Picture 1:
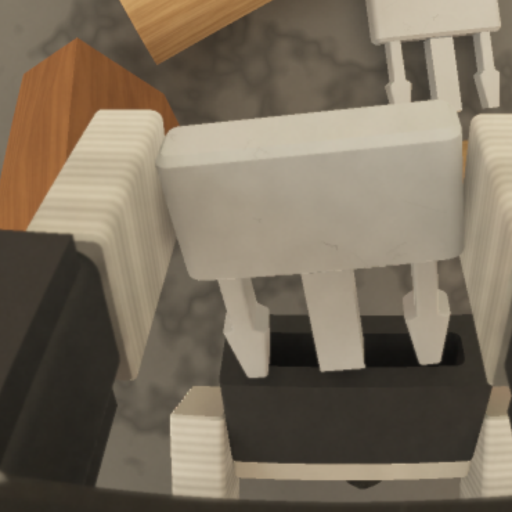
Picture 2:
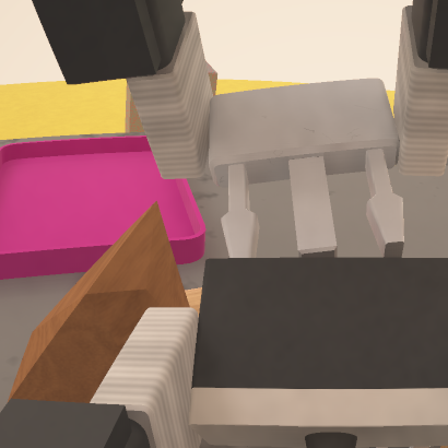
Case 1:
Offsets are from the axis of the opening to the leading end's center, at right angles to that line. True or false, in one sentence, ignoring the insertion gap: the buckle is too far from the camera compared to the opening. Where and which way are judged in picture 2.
False, it is not too far from the camera.

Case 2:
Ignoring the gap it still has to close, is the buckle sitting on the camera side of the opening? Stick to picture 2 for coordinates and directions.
Yes

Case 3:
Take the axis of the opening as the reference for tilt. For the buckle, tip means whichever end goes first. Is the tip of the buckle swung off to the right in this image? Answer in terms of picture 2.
Yes.

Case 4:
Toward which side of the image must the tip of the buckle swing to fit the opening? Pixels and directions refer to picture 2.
Left

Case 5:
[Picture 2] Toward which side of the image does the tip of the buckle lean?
Right

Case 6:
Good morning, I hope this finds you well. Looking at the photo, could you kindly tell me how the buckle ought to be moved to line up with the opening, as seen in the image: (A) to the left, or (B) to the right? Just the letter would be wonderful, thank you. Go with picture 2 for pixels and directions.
B

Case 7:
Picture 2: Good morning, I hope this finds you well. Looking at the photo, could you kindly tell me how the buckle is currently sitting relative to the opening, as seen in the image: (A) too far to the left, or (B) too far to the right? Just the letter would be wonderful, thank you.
A
